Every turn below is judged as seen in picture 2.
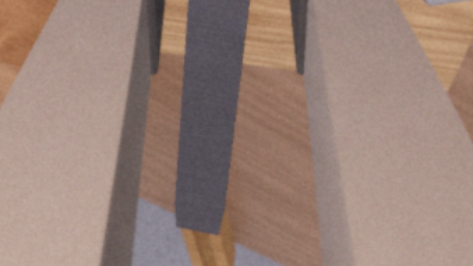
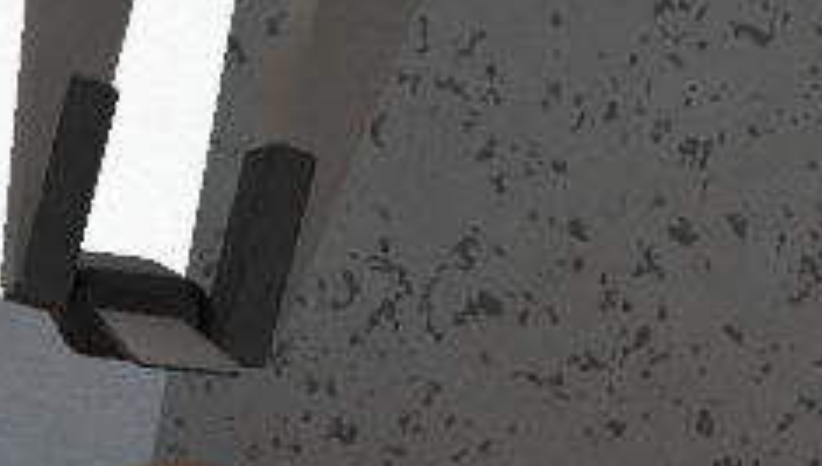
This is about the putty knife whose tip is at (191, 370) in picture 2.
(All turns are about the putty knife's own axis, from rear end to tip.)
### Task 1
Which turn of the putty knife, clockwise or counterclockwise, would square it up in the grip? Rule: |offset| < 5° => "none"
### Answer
Clockwise
